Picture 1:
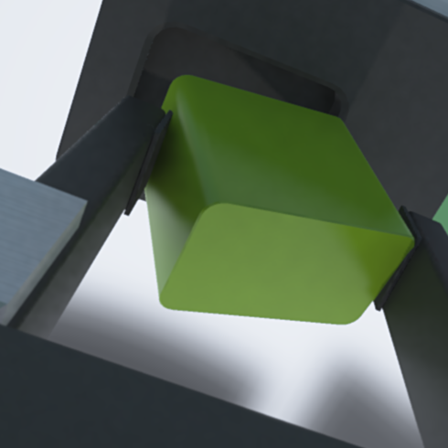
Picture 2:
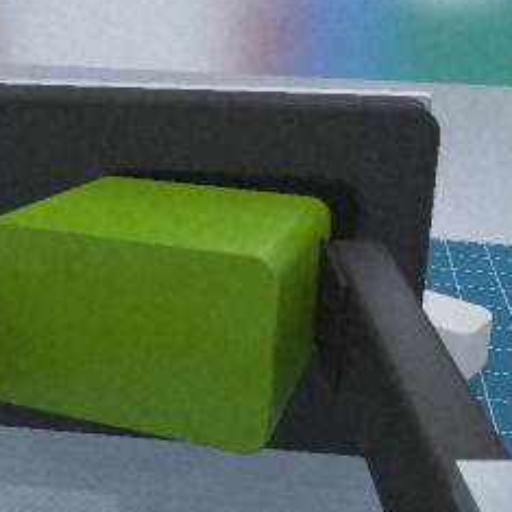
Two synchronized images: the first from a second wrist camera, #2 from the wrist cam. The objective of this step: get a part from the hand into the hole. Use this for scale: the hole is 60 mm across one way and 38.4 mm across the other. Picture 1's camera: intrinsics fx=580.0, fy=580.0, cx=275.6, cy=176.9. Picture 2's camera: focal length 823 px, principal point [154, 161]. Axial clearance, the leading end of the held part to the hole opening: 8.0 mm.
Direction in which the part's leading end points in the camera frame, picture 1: [-0.25, -0.62, 0.74]

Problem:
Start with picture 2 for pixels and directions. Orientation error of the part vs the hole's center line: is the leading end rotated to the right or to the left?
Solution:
Right

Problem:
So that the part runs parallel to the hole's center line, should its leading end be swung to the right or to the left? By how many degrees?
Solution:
14° left
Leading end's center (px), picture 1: [245, 143]
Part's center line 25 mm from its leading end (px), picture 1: [265, 198]
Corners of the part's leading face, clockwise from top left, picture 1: [175, 70], [348, 119], [299, 201], [136, 168]
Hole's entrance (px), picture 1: [234, 118]

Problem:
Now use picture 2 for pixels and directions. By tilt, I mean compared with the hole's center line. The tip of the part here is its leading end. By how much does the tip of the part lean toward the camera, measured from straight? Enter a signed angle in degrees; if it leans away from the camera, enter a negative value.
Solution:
-6°
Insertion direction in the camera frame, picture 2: [0.13, -0.27, 0.95]
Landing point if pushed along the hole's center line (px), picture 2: [206, 245]
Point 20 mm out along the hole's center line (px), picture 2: [220, 295]

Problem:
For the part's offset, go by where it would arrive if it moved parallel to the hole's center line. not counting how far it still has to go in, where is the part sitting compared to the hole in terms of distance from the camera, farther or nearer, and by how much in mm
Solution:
nearer, 2.7 mm

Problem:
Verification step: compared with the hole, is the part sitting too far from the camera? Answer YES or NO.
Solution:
NO
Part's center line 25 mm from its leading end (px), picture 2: [165, 289]
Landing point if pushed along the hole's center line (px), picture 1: [244, 132]
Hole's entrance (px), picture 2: [225, 259]
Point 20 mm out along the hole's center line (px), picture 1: [236, 146]

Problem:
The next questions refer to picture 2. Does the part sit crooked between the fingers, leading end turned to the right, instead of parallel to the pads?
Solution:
Yes
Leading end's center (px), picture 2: [204, 258]

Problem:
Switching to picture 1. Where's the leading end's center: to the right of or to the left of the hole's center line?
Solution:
Right

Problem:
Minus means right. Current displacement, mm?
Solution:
-2.5 mm

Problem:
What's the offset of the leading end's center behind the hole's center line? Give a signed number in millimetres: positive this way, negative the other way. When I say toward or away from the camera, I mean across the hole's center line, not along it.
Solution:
5.0

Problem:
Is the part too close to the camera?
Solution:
No.
